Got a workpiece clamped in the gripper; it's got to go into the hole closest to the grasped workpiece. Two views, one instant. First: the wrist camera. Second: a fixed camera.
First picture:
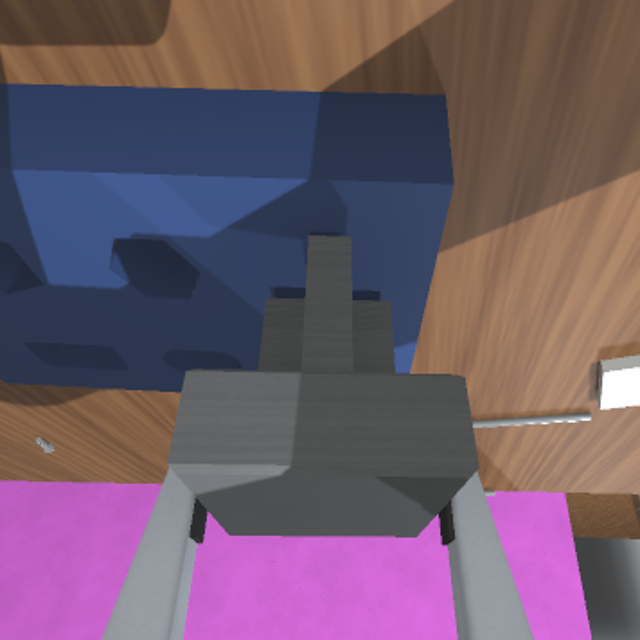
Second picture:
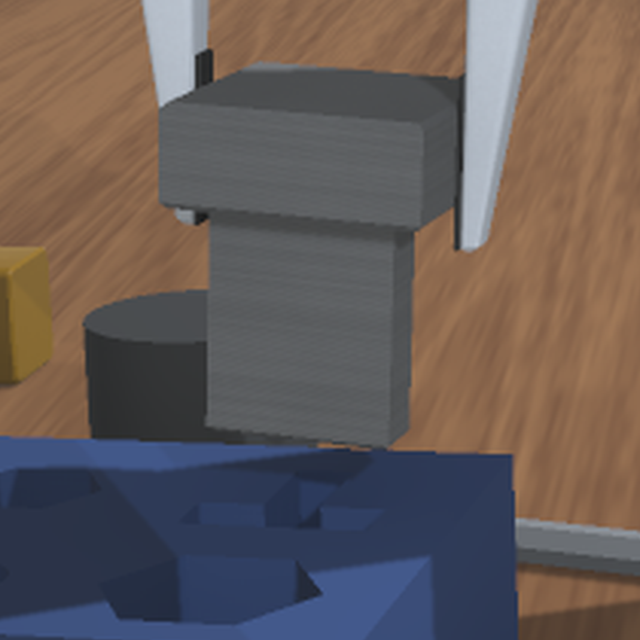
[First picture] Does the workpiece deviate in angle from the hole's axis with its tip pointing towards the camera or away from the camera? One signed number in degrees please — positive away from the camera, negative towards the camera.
1
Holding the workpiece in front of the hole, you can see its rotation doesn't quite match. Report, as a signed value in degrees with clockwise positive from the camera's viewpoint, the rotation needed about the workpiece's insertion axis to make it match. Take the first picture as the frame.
-3 degrees
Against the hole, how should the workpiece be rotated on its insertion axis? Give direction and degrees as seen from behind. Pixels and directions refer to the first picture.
Anticlockwise 3°
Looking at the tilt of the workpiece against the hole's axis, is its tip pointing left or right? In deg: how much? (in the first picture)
Left, 4°
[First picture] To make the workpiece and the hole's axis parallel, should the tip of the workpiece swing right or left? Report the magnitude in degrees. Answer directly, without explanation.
Right, 4°
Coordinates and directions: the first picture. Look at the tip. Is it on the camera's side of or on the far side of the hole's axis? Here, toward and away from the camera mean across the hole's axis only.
Camera's side
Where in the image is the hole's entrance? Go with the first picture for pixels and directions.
[324, 278]
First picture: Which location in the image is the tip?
[328, 284]
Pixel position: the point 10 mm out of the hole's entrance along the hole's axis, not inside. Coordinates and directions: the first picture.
[320, 308]
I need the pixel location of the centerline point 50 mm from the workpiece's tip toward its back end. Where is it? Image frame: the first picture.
[324, 507]
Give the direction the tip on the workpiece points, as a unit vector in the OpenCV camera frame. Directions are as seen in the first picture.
[0.00, -0.87, 0.50]
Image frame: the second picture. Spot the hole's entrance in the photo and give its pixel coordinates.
[299, 498]
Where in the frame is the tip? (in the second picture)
[328, 416]
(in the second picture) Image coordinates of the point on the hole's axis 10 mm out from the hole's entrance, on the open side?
[296, 435]
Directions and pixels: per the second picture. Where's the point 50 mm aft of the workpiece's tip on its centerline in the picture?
[334, 97]
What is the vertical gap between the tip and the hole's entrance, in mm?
10.5 mm
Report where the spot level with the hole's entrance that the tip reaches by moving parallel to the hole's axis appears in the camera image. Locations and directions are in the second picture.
[330, 482]
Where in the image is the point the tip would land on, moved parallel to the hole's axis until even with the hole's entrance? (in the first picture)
[332, 251]
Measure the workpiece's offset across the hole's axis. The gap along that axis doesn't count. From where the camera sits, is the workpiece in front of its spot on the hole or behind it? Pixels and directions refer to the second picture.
behind
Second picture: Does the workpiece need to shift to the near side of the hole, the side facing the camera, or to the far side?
near
